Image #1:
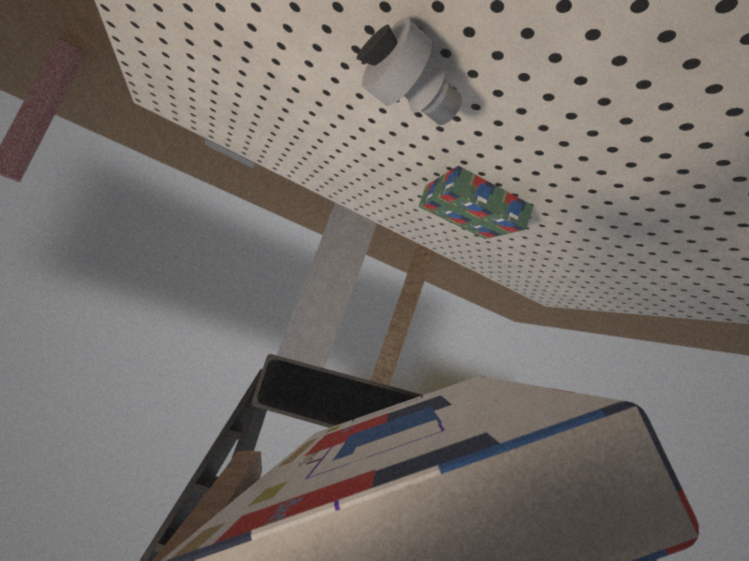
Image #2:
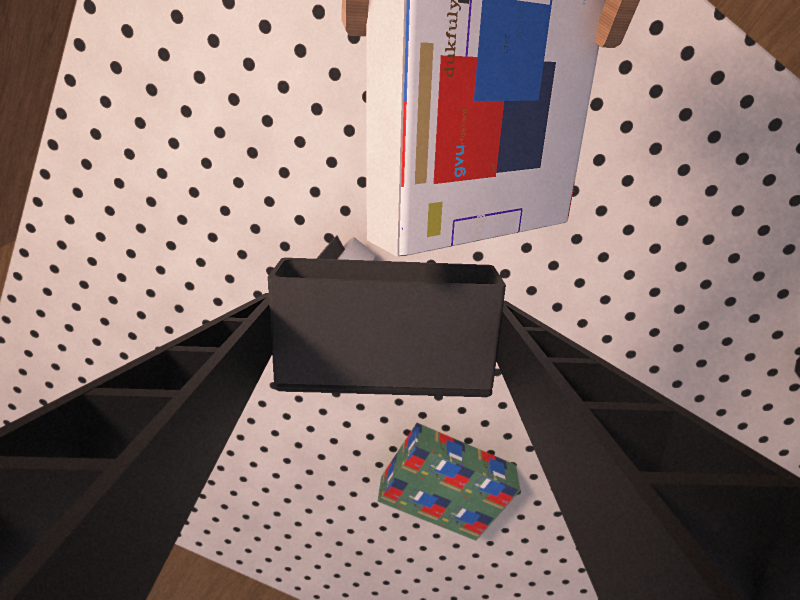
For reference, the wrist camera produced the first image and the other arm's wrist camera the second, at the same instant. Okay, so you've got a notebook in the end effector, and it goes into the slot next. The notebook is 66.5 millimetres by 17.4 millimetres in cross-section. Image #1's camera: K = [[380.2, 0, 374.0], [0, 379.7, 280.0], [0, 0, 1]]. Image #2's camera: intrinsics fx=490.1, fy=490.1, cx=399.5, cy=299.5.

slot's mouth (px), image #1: (341, 401)
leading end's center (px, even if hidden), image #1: (404, 428)
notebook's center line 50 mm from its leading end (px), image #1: (407, 465)
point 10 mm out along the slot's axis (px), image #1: (338, 402)
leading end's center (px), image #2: (475, 230)
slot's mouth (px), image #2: (387, 271)
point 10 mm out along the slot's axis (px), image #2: (388, 240)
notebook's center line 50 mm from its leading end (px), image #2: (493, 42)
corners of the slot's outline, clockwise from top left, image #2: (285, 258), (489, 266), (501, 284), (272, 276)
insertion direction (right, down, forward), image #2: [-0.04, 0.93, 0.36]
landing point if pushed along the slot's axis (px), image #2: (470, 276)
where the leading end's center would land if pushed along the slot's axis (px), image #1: (403, 424)

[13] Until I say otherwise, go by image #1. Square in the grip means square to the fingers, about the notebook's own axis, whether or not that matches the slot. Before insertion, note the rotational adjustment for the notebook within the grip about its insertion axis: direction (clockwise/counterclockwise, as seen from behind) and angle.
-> Clockwise, 19°

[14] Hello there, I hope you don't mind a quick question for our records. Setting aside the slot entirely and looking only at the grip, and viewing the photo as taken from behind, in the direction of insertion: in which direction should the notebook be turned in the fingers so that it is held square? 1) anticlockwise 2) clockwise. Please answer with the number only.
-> 2

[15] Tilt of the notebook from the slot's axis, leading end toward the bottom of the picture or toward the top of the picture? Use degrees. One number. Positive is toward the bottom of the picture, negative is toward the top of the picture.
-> -4

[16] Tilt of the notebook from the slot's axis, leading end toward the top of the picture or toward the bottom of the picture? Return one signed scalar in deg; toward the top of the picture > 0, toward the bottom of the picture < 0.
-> 4

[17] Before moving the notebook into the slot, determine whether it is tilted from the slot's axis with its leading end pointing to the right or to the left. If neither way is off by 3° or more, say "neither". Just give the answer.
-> neither

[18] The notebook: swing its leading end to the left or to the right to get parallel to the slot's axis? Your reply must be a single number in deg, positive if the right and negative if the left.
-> -2

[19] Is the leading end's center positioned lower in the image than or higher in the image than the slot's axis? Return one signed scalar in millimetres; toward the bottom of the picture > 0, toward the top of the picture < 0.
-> 8.6

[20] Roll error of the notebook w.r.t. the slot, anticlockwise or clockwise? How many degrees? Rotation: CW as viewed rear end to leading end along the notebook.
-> anticlockwise, 33°

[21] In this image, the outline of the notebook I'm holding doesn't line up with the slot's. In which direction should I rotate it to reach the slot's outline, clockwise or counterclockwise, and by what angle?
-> Clockwise, 33°.

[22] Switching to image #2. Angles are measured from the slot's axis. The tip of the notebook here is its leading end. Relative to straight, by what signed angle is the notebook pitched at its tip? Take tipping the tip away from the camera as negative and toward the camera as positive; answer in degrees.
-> -4°

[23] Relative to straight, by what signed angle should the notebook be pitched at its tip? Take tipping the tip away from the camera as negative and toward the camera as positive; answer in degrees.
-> +4°

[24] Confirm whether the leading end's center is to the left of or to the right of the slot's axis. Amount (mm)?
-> right, 26.0 mm

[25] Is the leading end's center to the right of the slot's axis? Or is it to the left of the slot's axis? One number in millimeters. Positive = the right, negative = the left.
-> 26.0
